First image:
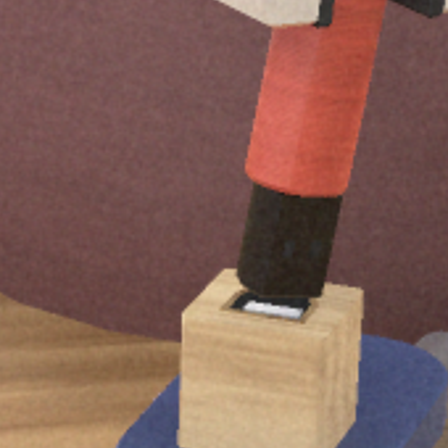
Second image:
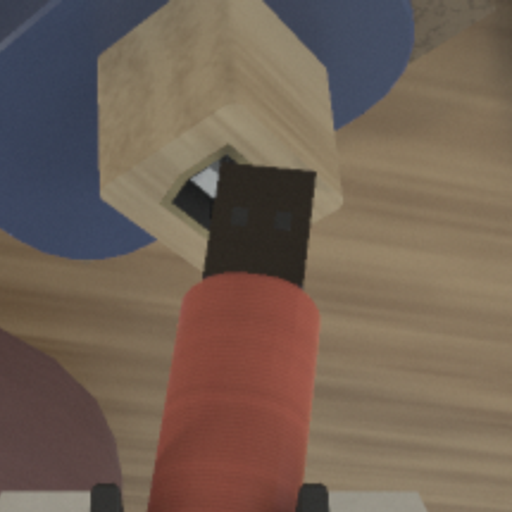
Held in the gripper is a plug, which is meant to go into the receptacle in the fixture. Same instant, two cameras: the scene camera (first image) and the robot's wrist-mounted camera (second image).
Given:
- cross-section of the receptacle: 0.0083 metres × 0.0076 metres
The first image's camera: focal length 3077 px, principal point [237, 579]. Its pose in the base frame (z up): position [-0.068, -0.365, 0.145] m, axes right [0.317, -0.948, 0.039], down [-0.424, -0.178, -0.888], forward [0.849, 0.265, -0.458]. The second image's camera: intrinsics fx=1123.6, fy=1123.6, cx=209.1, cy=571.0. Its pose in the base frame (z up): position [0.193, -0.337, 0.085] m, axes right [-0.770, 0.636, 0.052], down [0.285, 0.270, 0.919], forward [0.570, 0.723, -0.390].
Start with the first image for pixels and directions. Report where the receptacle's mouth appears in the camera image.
[273, 302]

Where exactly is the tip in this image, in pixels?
[273, 287]

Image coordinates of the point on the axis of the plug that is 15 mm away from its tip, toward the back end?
[300, 156]

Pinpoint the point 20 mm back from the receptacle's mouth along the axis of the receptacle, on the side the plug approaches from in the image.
[281, 133]

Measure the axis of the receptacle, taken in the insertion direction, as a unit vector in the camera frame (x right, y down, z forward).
[-0.04, 0.89, 0.46]

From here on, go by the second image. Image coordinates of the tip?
[266, 195]

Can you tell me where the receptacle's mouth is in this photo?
[222, 198]

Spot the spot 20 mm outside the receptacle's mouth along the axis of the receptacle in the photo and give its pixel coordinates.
[236, 386]

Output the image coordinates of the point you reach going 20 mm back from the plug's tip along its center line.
[239, 394]

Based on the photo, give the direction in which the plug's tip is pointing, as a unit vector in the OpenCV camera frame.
[0.13, -0.91, 0.39]

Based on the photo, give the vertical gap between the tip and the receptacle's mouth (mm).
4.2

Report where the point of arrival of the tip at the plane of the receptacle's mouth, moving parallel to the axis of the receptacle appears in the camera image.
[263, 156]

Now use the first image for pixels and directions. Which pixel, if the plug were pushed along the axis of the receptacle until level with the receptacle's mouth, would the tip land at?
[272, 323]

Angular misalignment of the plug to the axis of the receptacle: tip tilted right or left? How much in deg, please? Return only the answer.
9° left

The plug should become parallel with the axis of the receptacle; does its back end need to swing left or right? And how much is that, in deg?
9° left

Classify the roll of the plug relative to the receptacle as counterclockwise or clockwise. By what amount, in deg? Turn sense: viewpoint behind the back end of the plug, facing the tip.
51° counterclockwise

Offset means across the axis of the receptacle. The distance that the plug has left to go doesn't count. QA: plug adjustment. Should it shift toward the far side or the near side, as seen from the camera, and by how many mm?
Far side, 6.1 mm

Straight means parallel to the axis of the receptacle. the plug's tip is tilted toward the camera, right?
yes

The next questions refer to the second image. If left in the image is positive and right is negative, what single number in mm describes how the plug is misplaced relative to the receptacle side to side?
-3.9 mm

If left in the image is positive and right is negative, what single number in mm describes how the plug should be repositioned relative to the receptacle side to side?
+3.9 mm
